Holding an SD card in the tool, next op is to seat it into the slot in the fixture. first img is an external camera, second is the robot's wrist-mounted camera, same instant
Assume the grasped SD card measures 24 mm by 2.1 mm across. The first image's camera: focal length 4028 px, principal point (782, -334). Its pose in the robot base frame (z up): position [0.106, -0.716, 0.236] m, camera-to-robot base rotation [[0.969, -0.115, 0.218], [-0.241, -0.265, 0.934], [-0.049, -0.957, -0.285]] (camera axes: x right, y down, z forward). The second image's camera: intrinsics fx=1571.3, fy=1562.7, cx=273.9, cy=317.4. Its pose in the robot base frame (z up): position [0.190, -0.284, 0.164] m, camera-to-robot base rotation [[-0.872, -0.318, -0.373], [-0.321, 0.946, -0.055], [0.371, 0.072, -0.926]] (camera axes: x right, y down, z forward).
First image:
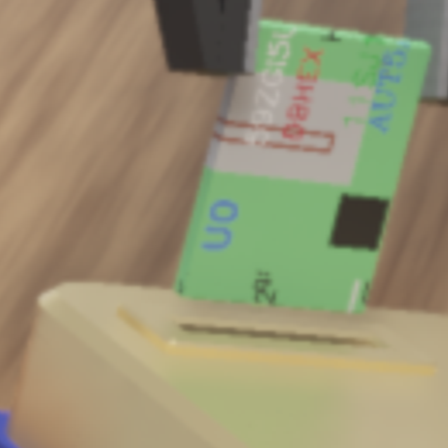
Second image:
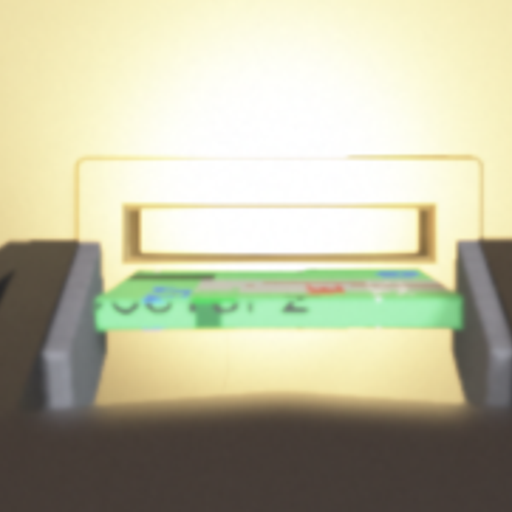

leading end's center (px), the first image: (269, 303)
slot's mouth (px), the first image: (280, 332)
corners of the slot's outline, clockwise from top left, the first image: (171, 317), (369, 334), (386, 346), (187, 329)
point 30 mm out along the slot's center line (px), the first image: (348, 77)
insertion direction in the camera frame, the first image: [-0.26, 0.96, 0.07]
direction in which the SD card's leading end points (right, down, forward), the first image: [-0.25, 0.97, 0.05]
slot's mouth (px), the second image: (279, 233)
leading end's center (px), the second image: (278, 280)
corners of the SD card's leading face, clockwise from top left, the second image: (137, 268), (419, 267), (418, 291), (138, 293)
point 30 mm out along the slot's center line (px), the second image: (279, 244)
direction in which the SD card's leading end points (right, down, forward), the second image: [0.00, -0.09, 1.00]
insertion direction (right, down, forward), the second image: [0.00, -0.08, 1.00]
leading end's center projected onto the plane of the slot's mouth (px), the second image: (278, 278)
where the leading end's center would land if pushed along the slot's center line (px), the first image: (264, 320)

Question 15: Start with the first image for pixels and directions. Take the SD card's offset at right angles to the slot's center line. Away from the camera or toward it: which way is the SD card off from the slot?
away

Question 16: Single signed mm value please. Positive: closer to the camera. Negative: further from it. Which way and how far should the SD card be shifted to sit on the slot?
3.4

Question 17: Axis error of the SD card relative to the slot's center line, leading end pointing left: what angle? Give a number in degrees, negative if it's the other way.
-1

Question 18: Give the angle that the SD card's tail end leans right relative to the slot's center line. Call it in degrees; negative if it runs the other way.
-1

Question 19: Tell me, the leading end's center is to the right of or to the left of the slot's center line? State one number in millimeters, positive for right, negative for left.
-2.0

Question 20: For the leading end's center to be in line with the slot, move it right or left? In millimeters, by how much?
right, 2.0 mm

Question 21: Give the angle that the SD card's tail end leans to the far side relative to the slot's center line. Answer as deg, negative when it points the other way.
1
